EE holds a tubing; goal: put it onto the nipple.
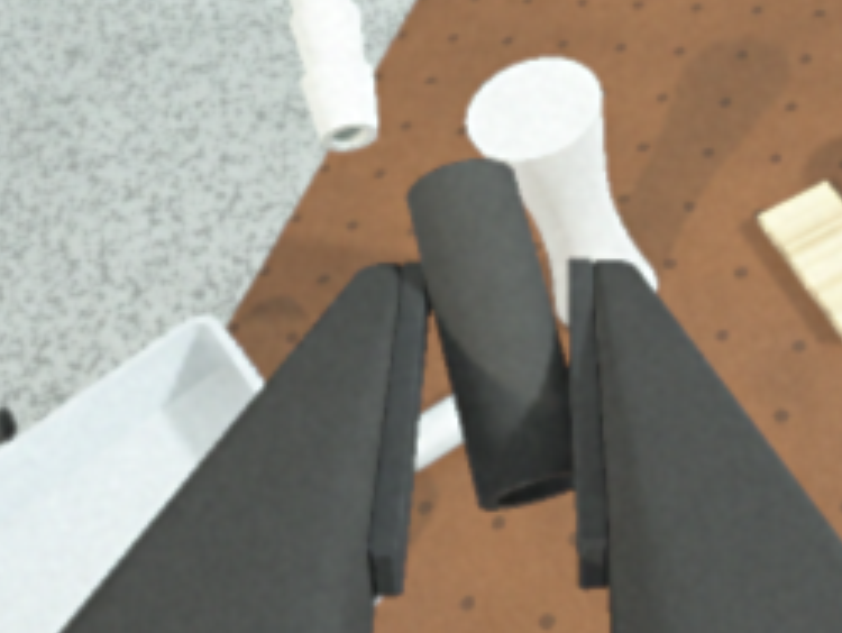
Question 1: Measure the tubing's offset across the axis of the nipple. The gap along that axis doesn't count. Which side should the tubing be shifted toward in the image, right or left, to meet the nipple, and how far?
Left, 9 mm

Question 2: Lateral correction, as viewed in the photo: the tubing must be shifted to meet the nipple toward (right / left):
Left
